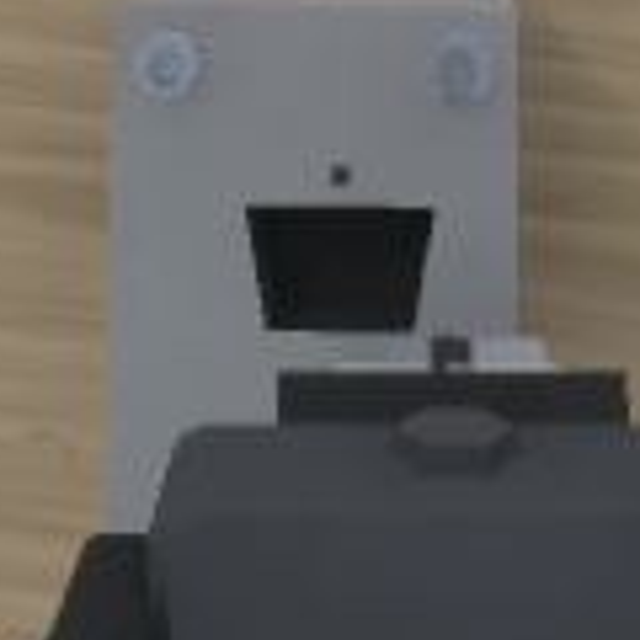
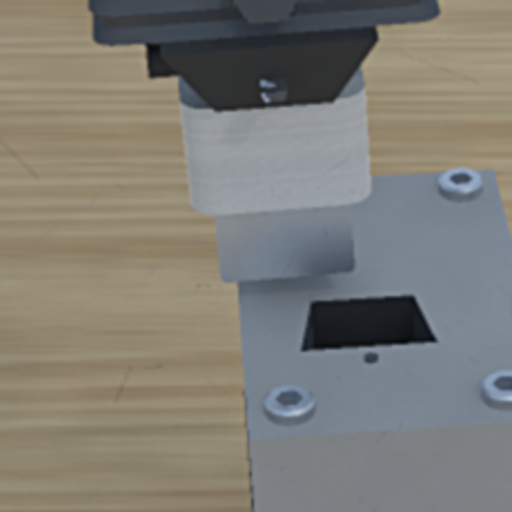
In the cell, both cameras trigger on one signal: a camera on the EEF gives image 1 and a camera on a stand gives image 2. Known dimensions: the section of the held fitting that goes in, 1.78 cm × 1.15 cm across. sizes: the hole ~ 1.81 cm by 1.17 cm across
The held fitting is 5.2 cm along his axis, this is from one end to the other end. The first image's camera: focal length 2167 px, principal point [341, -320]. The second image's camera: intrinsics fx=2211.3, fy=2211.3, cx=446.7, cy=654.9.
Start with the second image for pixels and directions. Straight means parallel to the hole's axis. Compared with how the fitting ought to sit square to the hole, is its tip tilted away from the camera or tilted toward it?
Toward it
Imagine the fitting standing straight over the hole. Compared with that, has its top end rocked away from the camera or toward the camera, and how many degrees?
Away from the camera, 3 degrees.
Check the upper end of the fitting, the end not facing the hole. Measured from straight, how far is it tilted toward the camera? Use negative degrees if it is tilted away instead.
-3°
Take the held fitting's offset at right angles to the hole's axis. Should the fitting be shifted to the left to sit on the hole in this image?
No
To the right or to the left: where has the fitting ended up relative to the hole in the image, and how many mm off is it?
To the left, 10.3 mm
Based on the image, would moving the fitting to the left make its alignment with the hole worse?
Yes
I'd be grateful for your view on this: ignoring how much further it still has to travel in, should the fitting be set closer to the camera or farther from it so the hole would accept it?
closer
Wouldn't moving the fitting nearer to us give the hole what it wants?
Yes
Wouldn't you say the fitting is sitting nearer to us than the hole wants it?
No
